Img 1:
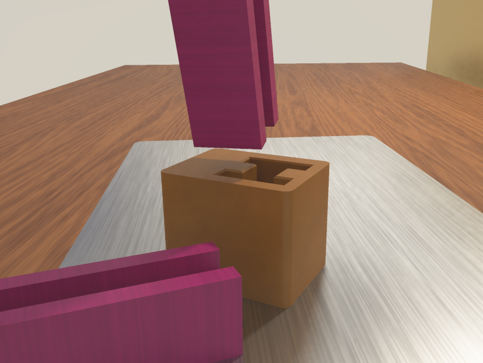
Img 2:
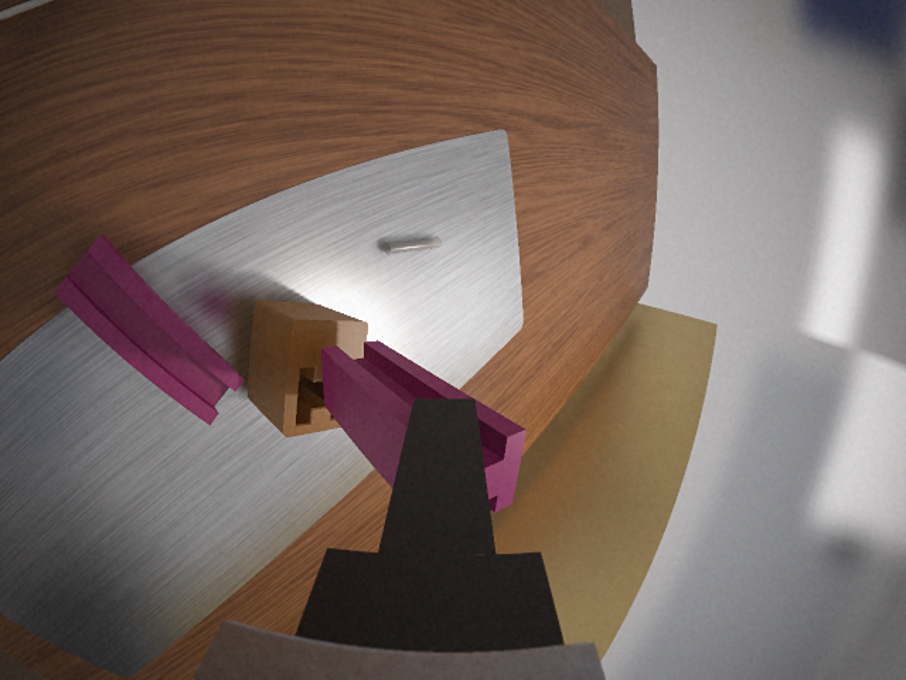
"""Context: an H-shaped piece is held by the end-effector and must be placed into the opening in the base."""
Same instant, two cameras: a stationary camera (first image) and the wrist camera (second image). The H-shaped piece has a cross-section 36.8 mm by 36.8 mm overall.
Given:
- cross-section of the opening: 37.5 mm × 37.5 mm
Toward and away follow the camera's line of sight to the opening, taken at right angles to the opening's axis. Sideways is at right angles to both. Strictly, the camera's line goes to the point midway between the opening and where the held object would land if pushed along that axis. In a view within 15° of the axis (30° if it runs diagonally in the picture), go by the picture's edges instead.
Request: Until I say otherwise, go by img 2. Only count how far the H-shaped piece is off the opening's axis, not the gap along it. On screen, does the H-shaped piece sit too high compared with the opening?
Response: Yes

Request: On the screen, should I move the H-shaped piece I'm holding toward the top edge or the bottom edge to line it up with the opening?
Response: bottom

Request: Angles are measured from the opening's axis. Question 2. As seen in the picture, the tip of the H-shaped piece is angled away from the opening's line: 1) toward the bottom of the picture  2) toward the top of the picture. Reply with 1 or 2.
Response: 2

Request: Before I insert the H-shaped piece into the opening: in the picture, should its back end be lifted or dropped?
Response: Lifted

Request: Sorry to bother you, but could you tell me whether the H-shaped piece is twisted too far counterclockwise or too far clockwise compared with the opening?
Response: Counterclockwise

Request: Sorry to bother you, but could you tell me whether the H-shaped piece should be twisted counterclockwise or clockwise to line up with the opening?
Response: Clockwise

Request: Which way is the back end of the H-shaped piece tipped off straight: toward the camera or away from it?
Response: The back end is tipped toward the camera.
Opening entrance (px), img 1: (264, 169)
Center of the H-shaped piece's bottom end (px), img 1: (237, 132)
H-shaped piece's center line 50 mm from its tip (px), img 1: (225, 40)
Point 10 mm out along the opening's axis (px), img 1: (264, 150)
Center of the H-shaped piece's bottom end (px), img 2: (351, 373)
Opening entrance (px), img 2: (323, 394)
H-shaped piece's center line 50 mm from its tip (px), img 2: (389, 407)
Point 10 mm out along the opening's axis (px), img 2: (332, 400)
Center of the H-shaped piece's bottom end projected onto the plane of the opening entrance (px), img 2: (336, 364)
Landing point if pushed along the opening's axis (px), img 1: (238, 161)

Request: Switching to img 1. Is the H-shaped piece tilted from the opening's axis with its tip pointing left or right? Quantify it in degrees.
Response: Right, 5°

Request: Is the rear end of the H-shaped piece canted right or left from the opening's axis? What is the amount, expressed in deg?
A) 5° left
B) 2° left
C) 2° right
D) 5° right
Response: A

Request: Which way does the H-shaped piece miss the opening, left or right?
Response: left

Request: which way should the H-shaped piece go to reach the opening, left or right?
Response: right
